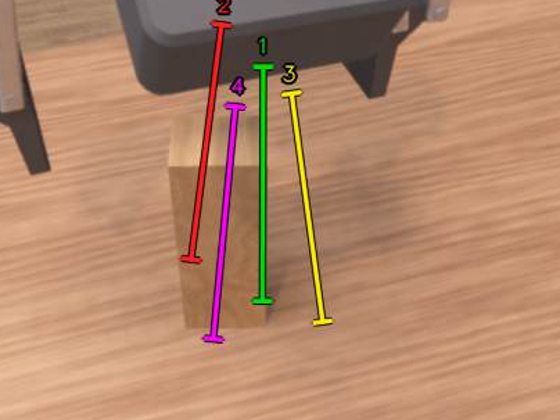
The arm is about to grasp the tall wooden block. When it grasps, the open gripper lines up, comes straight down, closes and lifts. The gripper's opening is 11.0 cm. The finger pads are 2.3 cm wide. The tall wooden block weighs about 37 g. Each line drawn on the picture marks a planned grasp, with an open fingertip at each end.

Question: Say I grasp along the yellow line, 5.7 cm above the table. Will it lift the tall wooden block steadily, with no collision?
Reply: No.
